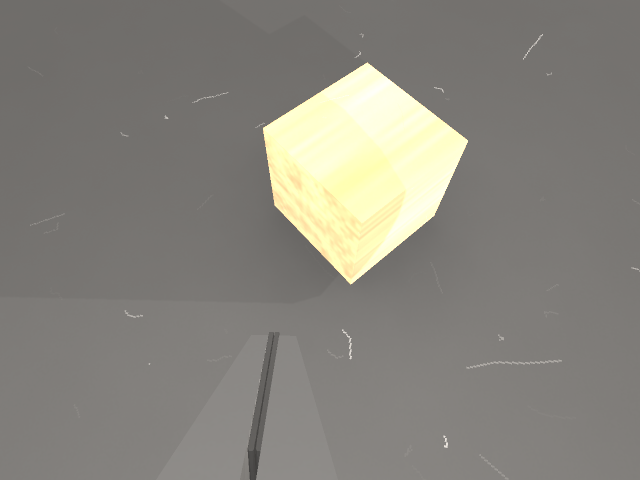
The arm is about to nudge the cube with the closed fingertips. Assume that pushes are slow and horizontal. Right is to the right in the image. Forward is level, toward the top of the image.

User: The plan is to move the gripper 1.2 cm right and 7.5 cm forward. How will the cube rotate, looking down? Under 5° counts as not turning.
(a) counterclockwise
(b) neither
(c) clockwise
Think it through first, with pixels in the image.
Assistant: The push goes from (275, 357) to (325, 112).
In the image, it goes mostly up.
The center of mass is at (358, 177). Projected to the push's height, it's at (363, 143).
The push's line passes left of the center of mass.
Pushing up, left of the center of mass, turns it clockwise.
Answer: c

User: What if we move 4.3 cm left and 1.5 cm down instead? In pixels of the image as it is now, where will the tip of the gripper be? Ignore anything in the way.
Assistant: (116, 370)

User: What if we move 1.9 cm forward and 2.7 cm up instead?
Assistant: (268, 227)

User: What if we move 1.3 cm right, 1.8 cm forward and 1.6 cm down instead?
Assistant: (327, 307)

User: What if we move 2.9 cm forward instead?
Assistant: (280, 246)

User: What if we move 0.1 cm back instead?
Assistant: (274, 362)

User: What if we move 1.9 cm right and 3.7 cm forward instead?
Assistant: (352, 220)
